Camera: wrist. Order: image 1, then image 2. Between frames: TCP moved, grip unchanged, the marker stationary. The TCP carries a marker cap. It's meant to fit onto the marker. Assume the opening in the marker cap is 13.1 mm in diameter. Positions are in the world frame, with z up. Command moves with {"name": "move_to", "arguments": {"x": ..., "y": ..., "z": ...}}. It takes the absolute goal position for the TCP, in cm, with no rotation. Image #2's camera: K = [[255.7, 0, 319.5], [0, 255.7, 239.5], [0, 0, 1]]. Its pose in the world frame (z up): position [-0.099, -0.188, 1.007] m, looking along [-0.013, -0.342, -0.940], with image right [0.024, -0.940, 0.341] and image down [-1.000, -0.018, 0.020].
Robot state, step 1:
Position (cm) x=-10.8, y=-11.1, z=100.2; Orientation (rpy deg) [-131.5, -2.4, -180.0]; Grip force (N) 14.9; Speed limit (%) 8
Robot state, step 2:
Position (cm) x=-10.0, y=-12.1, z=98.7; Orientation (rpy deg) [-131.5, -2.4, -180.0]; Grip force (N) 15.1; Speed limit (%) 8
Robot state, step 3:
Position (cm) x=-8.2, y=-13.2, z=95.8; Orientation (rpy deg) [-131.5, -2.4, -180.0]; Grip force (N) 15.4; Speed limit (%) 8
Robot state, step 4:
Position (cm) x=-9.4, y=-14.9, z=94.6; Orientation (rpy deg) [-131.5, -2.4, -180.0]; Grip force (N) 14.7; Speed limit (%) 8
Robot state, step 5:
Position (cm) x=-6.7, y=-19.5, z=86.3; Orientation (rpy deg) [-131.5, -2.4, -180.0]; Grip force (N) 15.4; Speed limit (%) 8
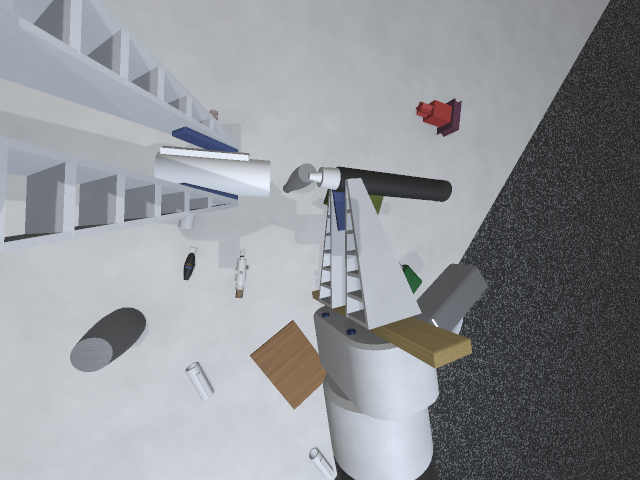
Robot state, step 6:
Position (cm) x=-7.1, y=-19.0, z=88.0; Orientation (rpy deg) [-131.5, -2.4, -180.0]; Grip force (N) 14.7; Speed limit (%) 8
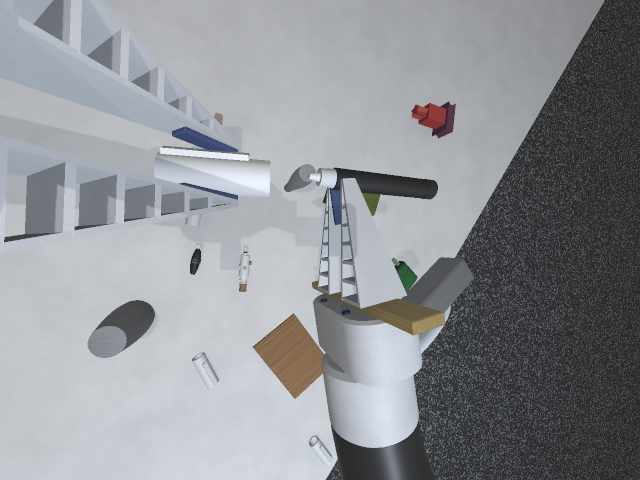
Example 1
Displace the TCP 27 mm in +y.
{"name": "move_to", "arguments": {"x": -7.1, "y": -16.3, "z": 88.0}}
